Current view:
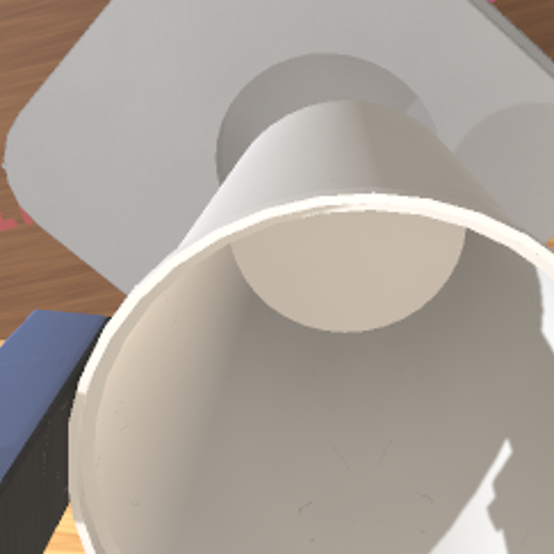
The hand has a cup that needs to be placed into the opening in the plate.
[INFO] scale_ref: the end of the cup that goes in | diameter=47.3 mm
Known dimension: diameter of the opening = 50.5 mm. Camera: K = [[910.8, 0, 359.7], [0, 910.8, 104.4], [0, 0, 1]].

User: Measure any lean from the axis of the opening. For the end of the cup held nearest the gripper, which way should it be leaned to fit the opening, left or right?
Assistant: left

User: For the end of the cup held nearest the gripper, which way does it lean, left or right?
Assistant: right

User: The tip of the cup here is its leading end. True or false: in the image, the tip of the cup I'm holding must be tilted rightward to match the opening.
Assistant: True

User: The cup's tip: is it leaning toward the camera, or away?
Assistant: away

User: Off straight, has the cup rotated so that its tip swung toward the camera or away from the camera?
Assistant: Away from the camera

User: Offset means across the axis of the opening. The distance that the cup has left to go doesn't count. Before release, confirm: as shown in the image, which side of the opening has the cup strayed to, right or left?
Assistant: Right

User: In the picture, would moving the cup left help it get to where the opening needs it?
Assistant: Yes
